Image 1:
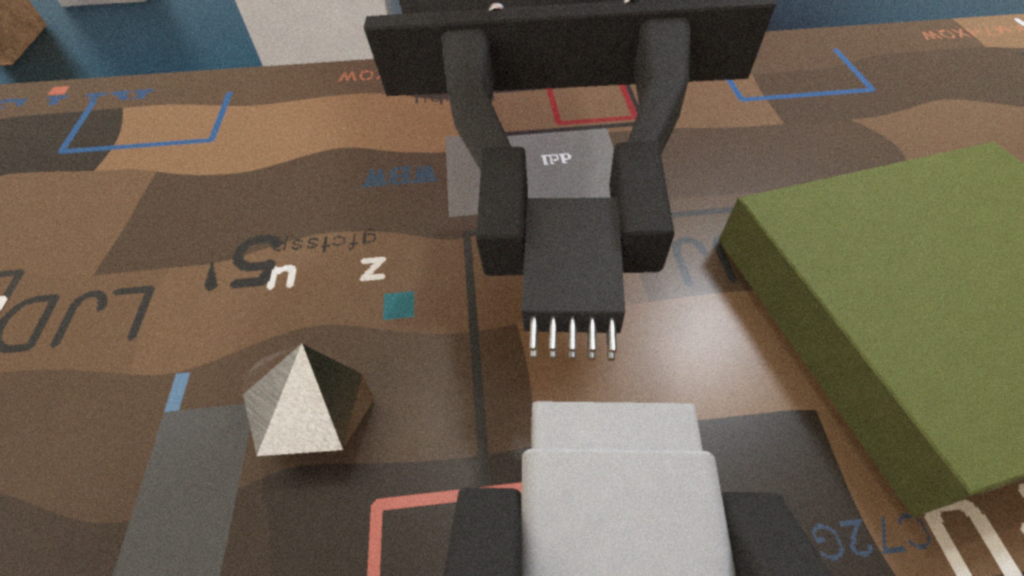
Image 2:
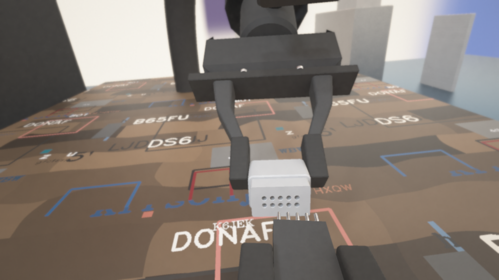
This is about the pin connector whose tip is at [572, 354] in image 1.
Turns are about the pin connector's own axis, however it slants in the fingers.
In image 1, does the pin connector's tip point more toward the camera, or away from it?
toward
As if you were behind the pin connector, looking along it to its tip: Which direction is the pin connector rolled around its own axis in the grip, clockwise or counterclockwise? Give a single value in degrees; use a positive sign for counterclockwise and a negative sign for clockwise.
0
